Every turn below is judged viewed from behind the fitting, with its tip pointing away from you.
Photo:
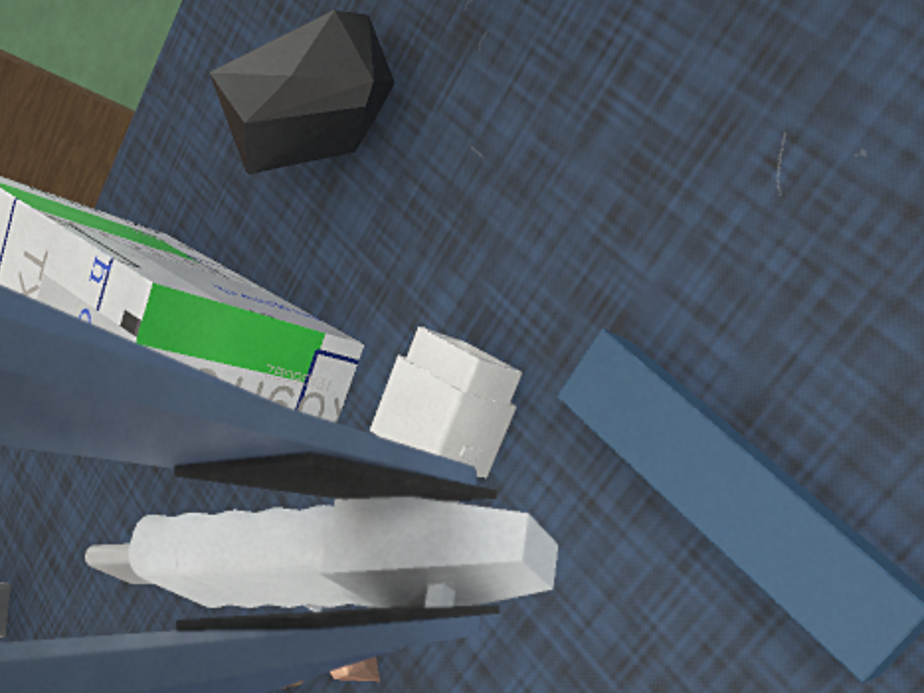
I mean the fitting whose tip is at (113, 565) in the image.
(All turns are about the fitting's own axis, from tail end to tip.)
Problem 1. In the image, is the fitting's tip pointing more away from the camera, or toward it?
away
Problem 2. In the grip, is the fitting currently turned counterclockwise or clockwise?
clockwise
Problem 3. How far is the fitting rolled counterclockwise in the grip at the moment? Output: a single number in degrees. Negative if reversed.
-20
